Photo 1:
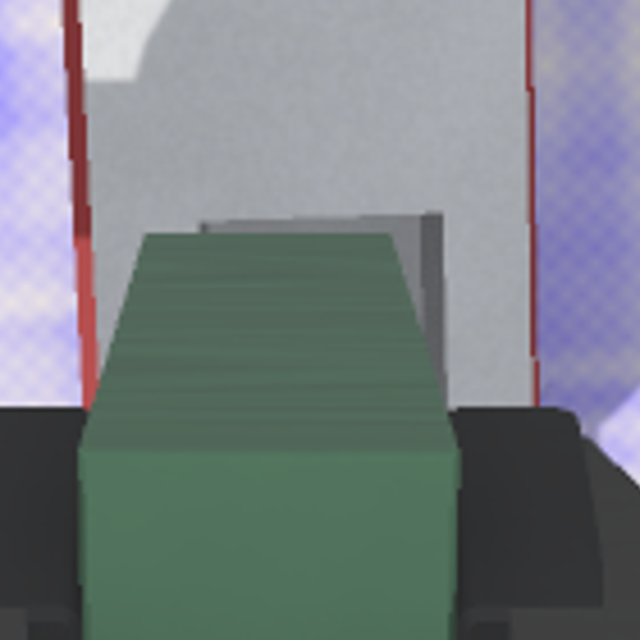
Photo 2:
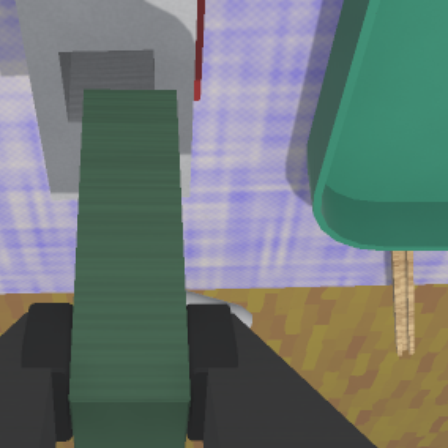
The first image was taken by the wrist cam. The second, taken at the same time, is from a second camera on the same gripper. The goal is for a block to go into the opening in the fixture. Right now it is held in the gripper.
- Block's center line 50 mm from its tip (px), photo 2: x=129, y=336
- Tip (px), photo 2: x=130, y=125
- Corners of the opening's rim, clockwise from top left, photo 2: x=58, y=51, x=154, y=49, x=155, y=120, x=68, y=122

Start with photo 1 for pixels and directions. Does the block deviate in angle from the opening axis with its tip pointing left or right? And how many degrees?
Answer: 0°

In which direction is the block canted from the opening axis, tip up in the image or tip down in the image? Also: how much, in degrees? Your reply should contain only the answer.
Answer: Up, 6°

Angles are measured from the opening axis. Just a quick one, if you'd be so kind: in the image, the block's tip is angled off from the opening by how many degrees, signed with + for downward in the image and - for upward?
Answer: -6°
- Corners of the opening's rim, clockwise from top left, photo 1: x=197, y=221, x=443, y=213, x=448, y=456, x=208, y=465
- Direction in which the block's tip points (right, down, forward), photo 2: [-0.01, -0.84, 0.55]
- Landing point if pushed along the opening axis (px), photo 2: x=130, y=87
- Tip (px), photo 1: x=268, y=353
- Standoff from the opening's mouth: 10.0 mm
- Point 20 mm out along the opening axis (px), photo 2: x=107, y=165

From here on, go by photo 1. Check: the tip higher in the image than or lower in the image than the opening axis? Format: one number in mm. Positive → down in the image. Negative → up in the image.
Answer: +0.1

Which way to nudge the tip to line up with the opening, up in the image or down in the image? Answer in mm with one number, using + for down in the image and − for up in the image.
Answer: -0.1
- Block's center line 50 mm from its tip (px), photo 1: x=268, y=536
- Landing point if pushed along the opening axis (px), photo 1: x=268, y=341

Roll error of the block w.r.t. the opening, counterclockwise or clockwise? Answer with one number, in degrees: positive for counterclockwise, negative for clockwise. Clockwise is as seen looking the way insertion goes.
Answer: -2

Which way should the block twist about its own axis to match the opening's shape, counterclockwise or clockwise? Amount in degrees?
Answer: Counterclockwise, 2°
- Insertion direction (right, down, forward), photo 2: [-0.01, -0.89, 0.46]

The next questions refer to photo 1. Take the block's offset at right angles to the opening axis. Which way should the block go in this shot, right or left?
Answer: It should go right.

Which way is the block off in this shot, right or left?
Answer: It's off to the left.
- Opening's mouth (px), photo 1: x=324, y=340
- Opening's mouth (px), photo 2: x=109, y=87

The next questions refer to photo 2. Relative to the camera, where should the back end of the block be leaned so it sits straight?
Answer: Away from the camera

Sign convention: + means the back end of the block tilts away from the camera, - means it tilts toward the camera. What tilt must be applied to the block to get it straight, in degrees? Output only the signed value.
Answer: +6
